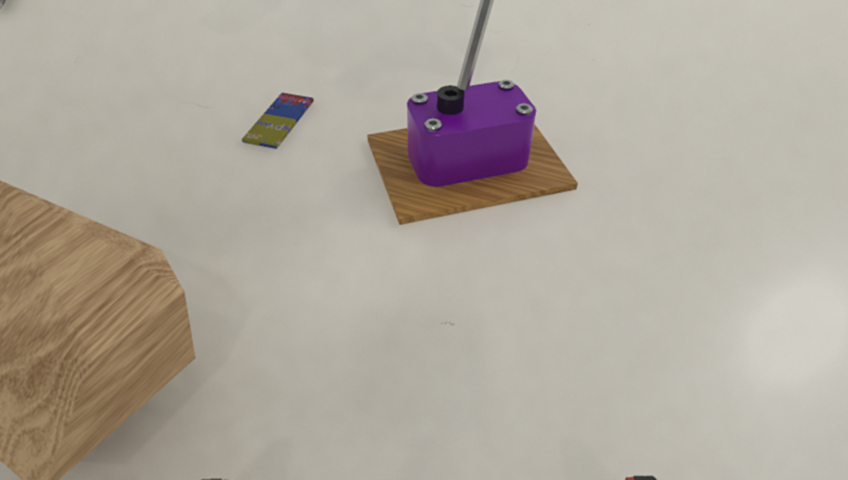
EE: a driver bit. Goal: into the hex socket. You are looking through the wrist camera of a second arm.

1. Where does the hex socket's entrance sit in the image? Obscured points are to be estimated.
[450, 92]

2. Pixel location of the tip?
[462, 88]

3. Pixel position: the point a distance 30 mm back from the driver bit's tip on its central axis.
[485, 6]

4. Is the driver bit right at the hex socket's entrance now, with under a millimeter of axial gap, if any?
Yes

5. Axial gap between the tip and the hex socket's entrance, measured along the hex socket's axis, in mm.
1 mm

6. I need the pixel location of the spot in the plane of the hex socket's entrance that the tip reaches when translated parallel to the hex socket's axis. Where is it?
[462, 90]

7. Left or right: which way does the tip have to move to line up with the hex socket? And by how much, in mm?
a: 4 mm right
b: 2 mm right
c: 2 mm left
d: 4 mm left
d

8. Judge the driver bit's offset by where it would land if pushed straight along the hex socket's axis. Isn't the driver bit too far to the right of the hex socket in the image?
Yes

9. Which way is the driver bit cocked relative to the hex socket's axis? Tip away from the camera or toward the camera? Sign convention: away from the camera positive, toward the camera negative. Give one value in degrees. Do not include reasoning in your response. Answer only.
-15

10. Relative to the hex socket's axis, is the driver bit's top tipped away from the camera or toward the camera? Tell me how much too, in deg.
Away, 15 deg

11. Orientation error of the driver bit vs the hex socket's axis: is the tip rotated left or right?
Left

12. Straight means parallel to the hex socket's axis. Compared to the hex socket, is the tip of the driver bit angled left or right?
Left.

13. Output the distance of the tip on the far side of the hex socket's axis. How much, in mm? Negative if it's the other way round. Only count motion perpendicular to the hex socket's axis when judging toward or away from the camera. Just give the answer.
2
